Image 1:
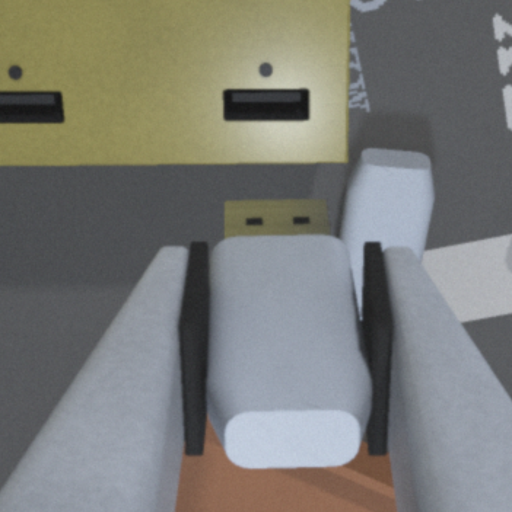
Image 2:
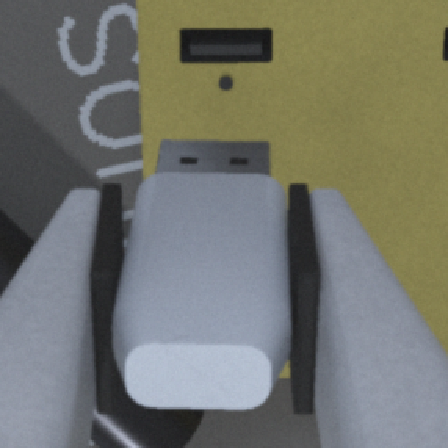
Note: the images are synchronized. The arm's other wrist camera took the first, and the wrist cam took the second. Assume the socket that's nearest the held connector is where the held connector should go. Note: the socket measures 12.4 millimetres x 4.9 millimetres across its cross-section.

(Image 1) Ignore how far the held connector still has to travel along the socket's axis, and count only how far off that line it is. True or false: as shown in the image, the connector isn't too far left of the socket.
True
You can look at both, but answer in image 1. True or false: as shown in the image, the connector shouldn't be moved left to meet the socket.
False
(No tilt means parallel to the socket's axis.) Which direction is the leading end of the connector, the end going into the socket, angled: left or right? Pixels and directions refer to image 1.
left
